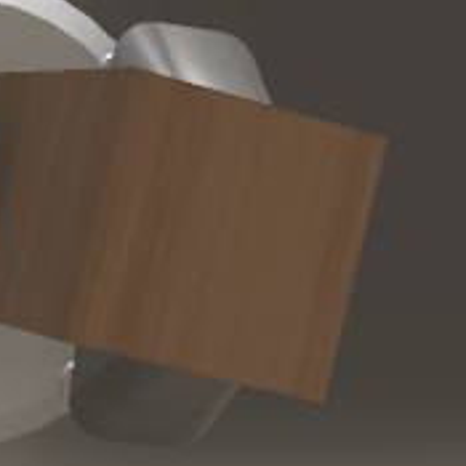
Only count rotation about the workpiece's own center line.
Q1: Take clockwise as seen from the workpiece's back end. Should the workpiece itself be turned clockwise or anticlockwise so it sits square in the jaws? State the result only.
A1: Clockwise
